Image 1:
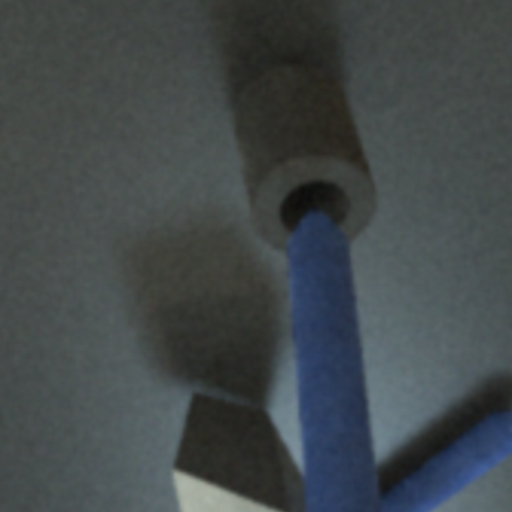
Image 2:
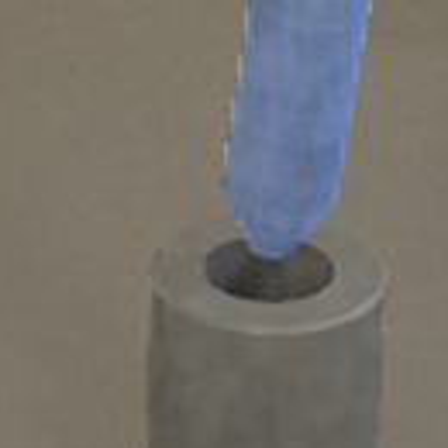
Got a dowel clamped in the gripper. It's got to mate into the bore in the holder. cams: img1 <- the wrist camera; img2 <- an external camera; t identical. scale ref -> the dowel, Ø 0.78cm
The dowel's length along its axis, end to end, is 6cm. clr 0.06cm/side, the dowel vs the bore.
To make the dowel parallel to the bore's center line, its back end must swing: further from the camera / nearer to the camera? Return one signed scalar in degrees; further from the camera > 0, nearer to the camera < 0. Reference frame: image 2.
6

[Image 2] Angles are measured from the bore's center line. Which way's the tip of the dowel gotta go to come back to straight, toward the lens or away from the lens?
Toward
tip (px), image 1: (315, 219)
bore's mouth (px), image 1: (314, 209)
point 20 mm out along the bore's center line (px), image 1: (341, 317)
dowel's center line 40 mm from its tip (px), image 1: (341, 493)
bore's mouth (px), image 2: (268, 269)
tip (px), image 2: (269, 245)
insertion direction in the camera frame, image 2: [-0.05, 0.81, 0.59]
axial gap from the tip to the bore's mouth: 2.0 mm
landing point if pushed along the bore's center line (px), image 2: (268, 270)
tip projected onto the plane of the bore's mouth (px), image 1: (312, 210)

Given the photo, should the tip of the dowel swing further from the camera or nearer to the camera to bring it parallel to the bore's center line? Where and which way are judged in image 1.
further

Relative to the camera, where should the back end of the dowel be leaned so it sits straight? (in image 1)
Toward the camera
